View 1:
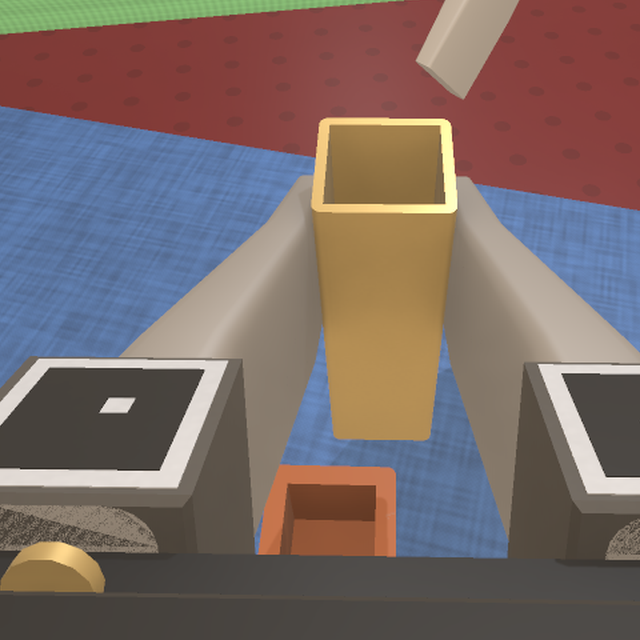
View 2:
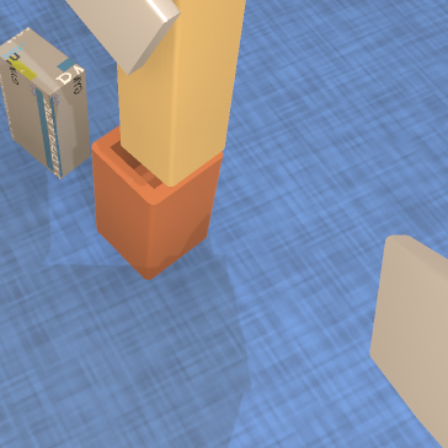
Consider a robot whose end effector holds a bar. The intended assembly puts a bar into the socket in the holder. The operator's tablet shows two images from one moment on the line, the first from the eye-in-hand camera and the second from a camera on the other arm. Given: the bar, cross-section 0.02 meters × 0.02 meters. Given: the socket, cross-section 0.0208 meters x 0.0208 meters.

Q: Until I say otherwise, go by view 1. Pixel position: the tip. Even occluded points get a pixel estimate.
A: [382, 396]
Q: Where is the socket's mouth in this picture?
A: [328, 528]
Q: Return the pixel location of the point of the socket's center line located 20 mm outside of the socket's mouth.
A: [324, 488]
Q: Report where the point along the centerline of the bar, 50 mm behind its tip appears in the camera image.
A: [383, 241]
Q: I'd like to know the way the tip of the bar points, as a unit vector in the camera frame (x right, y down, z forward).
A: [0.00, 0.66, 0.75]
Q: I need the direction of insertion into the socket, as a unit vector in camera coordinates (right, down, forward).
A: [0.00, 0.70, 0.72]
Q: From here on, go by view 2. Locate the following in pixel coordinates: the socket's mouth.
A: [157, 150]
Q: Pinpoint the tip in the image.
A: [172, 145]
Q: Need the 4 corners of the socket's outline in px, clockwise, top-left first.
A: [109, 147], [159, 113], [204, 153], [154, 189]
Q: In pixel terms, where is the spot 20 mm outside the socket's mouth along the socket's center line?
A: [160, 105]
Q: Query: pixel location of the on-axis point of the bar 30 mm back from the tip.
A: [176, 55]
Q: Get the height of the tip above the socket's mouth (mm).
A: 27.7 mm
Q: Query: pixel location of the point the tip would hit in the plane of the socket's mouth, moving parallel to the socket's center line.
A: [166, 205]
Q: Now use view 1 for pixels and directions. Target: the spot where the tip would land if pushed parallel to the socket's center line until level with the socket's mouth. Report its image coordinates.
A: [381, 458]
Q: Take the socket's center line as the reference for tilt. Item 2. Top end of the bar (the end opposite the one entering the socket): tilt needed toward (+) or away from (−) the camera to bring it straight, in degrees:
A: -3°
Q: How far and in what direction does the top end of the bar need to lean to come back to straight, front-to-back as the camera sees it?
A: 3° away from the camera
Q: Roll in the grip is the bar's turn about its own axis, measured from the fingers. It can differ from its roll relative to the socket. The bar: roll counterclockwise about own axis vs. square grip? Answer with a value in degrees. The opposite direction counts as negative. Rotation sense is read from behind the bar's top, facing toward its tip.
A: 0
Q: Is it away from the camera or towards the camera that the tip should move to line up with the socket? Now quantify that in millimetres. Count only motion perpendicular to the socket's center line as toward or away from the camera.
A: towards, 16.2 mm
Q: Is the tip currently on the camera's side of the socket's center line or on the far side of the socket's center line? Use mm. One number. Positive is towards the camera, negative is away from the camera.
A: -16.2
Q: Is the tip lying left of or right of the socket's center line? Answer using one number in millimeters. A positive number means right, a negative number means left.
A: 13.0
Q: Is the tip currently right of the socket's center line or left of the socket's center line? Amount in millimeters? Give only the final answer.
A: right, 13.0 mm
